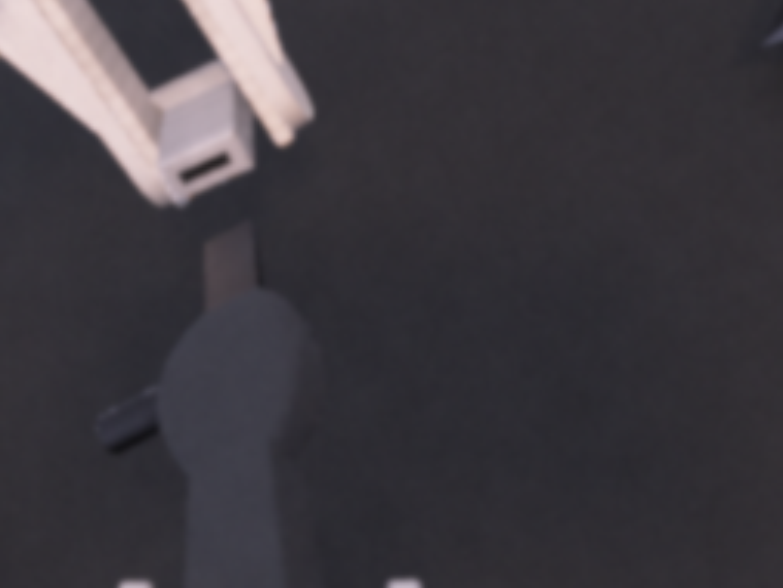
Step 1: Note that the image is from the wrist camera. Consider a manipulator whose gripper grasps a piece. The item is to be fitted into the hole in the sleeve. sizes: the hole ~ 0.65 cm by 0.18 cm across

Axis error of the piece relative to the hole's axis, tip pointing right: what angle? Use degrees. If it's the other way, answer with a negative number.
-2

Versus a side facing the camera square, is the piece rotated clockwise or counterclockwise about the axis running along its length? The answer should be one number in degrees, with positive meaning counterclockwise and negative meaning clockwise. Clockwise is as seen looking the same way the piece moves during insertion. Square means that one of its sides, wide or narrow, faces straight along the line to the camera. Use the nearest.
27

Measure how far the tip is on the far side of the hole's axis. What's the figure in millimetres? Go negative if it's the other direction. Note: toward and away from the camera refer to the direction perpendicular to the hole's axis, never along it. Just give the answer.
2.6

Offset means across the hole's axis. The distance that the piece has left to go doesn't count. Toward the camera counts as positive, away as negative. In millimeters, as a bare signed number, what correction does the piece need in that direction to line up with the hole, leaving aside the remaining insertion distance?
2.6

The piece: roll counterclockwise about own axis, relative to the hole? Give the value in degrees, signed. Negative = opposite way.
4

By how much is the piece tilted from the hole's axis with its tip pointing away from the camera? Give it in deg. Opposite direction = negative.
-1

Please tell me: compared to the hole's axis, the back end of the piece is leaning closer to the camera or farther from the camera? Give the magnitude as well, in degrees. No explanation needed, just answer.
1 degree farther
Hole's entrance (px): (204, 167)
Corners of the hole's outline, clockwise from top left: (176, 173), (226, 149), (233, 162), (183, 185)
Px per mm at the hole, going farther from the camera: 7.9
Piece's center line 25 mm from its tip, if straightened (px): (228, 358)
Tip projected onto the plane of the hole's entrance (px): (231, 189)
